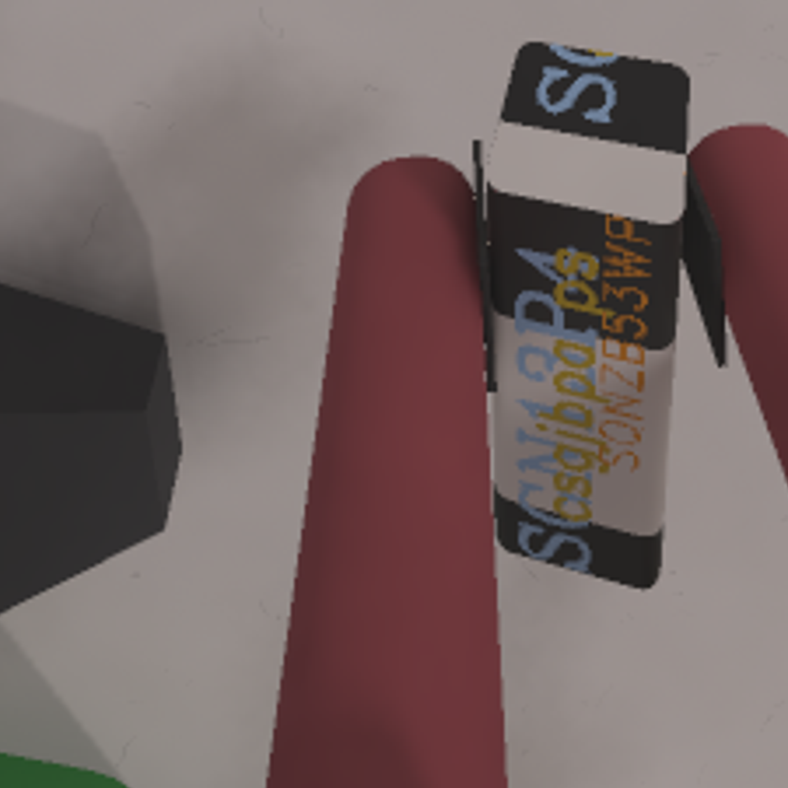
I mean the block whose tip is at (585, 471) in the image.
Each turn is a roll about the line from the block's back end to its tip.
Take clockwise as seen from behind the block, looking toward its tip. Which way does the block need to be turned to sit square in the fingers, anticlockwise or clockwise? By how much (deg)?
17° anticlockwise
